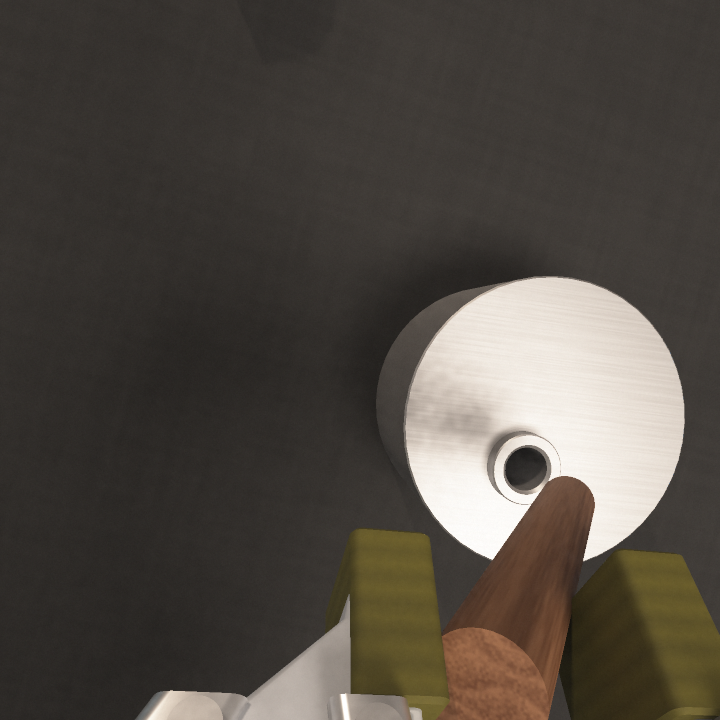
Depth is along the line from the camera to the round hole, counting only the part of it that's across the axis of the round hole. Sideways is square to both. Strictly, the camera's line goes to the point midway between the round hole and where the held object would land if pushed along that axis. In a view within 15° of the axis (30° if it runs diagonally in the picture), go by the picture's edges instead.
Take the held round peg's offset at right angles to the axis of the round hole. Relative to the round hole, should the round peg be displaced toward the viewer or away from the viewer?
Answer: Away from the viewer

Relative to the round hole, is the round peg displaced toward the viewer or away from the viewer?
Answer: Toward the viewer

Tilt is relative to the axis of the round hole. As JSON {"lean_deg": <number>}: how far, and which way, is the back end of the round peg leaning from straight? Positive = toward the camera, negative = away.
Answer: {"lean_deg": 30}

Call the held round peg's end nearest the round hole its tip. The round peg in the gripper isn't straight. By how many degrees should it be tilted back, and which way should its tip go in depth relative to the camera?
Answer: 30°, tip toward the camera

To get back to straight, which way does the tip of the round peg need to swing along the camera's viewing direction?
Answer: Toward the camera

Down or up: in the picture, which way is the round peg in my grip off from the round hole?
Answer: down
